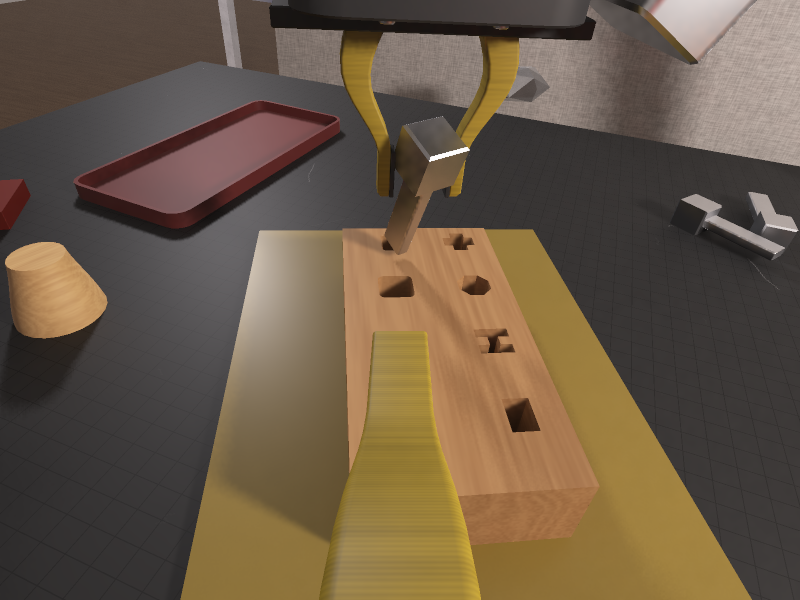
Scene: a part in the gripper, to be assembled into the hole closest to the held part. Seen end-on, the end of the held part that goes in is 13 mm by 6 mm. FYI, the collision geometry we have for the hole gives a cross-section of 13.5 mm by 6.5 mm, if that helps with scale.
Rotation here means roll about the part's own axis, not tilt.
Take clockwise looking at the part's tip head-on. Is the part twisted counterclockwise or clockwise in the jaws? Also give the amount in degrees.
27° clockwise
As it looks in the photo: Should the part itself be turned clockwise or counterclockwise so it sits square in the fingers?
clockwise
